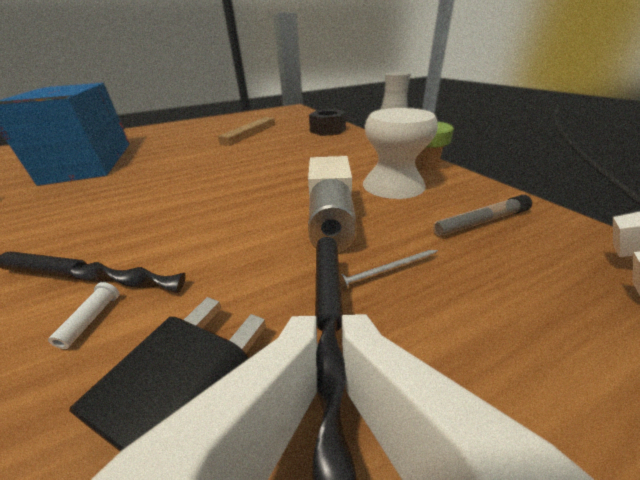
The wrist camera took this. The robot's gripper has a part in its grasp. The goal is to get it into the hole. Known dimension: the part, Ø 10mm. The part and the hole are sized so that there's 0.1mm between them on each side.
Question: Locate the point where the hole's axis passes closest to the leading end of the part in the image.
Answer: [331, 239]

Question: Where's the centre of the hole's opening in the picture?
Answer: [331, 228]

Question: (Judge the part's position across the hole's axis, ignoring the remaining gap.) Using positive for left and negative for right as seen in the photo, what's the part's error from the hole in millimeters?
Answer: +2.6 mm

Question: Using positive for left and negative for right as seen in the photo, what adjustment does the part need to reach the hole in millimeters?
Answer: -2.6 mm

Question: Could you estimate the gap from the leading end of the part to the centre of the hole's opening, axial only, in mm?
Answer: 9.9 mm

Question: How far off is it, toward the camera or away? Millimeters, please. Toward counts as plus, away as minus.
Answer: -2.5 mm

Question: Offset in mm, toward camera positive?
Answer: -2.5 mm

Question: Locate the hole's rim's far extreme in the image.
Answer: [331, 236]

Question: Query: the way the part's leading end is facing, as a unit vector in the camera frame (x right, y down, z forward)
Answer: [0.00, -0.58, 0.81]

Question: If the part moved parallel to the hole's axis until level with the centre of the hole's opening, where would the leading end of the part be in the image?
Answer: [326, 232]

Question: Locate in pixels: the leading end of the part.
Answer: [326, 244]

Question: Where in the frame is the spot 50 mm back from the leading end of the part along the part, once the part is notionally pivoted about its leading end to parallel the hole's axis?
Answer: [329, 333]
